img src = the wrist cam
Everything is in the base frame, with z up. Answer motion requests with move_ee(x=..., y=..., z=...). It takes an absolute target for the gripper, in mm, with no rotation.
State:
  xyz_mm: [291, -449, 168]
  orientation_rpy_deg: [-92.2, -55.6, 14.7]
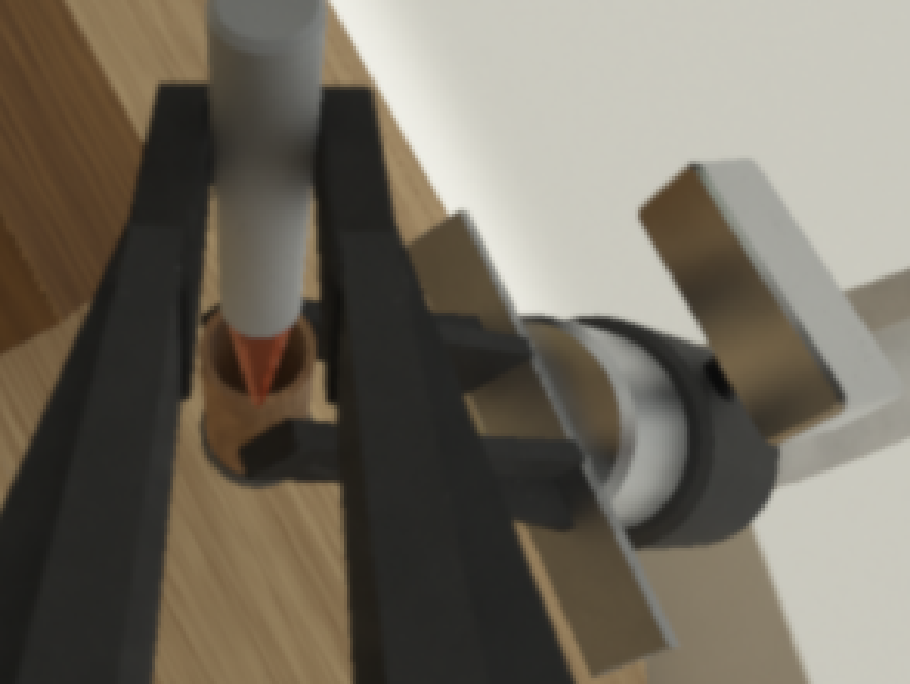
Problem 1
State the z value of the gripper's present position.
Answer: 168 mm
